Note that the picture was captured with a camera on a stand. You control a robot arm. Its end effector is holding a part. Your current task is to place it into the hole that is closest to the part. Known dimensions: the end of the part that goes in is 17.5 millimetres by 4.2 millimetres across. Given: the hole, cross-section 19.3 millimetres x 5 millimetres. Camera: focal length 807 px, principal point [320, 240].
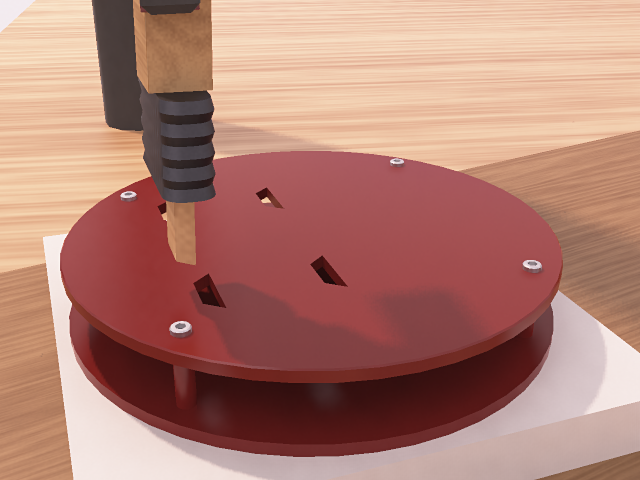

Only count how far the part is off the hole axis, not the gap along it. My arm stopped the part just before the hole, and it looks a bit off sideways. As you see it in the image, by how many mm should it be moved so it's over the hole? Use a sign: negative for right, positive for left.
-6.0 mm
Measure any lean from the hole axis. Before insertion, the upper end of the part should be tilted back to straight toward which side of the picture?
Left
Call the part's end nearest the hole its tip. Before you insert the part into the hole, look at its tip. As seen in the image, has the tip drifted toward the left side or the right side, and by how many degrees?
The left side, 2.0 degrees
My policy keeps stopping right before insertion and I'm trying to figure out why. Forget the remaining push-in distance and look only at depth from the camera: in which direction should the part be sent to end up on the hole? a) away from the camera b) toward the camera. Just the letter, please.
b
